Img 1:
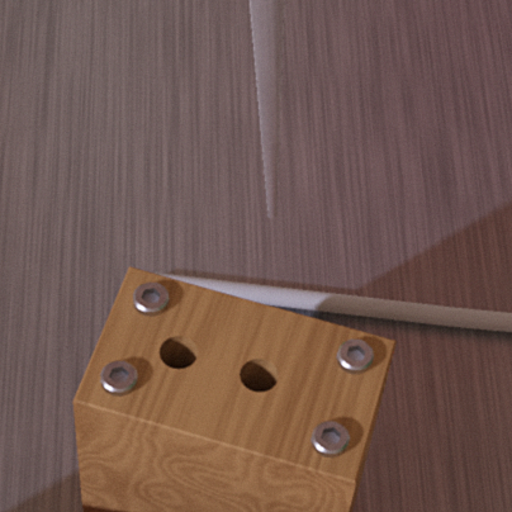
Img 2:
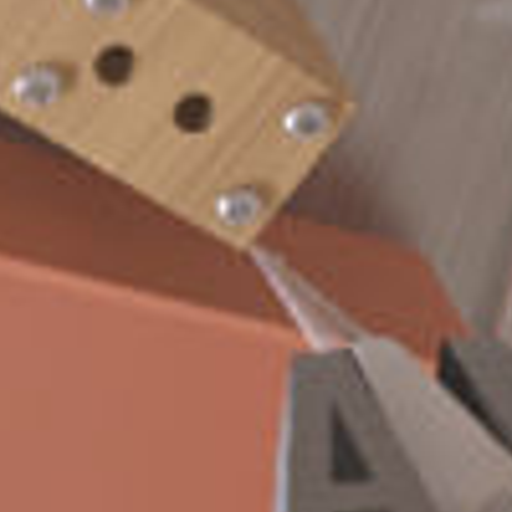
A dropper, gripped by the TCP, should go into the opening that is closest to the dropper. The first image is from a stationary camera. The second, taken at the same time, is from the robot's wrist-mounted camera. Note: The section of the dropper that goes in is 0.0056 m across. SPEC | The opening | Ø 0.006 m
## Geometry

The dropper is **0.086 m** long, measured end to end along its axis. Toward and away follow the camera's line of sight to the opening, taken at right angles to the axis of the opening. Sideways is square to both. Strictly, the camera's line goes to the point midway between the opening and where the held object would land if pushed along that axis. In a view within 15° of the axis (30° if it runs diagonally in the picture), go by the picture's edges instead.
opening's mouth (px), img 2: [194, 113]
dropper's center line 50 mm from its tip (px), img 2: [374, 380]
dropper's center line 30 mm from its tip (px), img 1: [267, 22]
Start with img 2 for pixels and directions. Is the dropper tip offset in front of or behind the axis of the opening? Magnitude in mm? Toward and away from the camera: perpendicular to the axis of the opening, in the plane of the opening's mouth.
in front, 1.4 mm
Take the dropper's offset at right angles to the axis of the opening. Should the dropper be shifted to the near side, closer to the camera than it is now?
No
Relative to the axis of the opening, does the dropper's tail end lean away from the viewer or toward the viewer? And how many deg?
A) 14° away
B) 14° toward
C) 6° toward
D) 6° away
B
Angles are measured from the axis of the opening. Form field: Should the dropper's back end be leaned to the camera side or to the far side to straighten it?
The back end should be leaned 14° to the far side.
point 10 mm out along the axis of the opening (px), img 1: [263, 341]
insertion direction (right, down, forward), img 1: [-0.05, 0.55, 0.83]
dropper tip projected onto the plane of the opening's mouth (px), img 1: [255, 367]
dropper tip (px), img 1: [272, 216]
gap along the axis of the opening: 39.7 mm
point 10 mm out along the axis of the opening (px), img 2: [208, 146]
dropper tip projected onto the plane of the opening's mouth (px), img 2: [194, 103]
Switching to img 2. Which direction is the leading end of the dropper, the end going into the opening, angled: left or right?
left
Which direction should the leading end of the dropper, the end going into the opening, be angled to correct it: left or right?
right
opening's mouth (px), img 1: [259, 375]
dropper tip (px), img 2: [256, 248]
